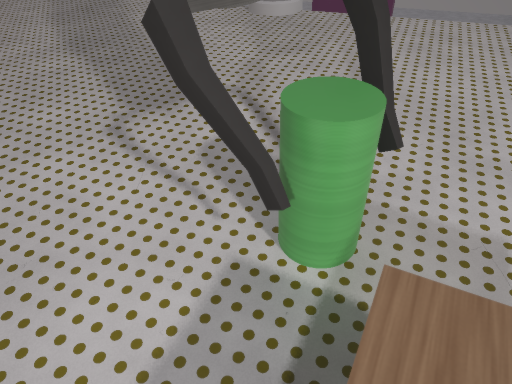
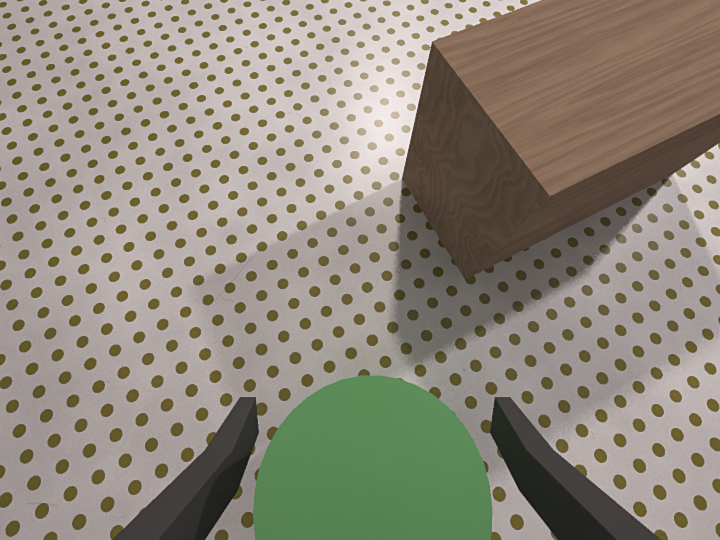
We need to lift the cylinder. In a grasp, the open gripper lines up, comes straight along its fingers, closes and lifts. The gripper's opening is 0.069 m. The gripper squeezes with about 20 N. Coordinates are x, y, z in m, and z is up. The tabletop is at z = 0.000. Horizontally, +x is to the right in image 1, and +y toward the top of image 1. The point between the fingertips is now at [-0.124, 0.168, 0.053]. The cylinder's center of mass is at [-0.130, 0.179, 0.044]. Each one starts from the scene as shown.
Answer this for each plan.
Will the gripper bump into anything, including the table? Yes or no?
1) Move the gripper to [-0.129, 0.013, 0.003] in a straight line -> Yes
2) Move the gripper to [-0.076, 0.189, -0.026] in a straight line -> Yes
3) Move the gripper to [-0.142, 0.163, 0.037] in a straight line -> Yes
